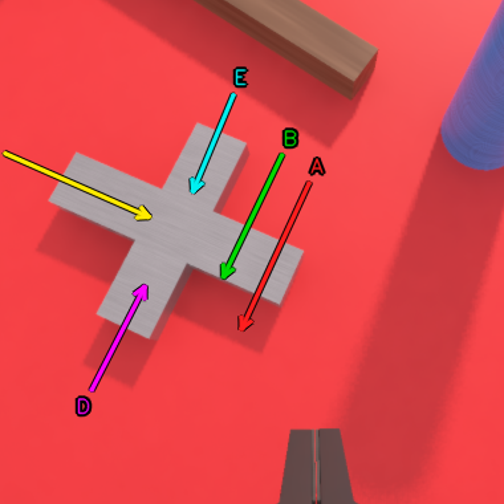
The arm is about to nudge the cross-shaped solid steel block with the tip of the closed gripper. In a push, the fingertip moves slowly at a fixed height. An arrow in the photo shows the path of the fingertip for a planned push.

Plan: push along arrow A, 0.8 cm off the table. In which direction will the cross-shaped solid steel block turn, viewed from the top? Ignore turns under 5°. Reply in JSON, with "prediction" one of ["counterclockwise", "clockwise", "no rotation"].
{"prediction": "clockwise"}
